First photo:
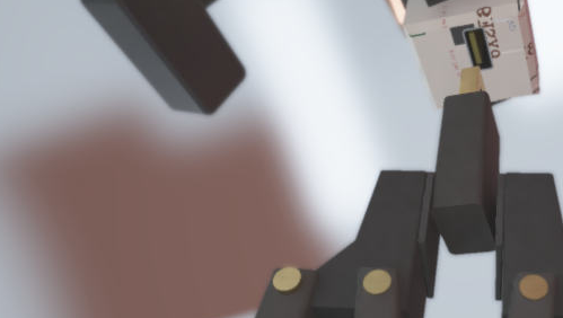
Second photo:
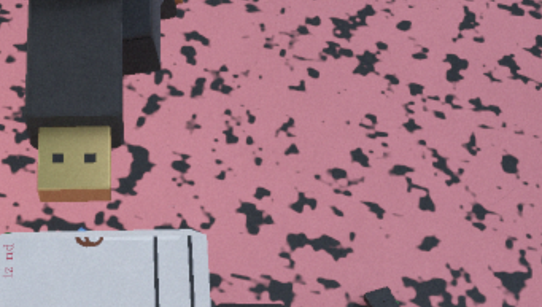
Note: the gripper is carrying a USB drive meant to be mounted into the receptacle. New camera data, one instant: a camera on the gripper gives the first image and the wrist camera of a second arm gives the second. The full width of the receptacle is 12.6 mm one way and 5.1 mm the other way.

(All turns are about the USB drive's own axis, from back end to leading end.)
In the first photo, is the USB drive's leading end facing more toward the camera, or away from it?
away

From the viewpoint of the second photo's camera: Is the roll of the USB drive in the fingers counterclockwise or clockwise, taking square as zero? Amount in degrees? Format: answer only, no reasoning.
clockwise, 12°

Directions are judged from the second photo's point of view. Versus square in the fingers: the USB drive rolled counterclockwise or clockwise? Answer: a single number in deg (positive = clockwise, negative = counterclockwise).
12

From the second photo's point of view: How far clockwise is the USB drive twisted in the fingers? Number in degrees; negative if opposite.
12
